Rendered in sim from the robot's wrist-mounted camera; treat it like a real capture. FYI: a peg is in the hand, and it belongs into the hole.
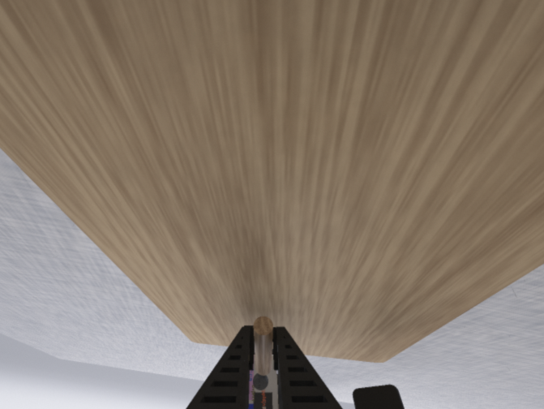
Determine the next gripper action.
Tilt the peg's rear end 3° to the near side, pivoting on its tip. Shift the peg 1.8 mm left. Then guide it straight in.
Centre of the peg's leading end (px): (263, 366)
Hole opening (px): (260, 381)
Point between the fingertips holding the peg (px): (263, 330)
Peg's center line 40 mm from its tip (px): (263, 328)
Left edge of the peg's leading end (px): (255, 366)
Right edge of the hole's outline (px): (268, 380)
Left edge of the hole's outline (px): (252, 381)
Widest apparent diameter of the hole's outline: 18 px
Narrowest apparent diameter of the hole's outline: 16 px
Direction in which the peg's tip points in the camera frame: [0.01, 0.79, 0.61]
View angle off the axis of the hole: 15°
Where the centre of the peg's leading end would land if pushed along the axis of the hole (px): (263, 380)
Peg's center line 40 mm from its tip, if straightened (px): (263, 334)
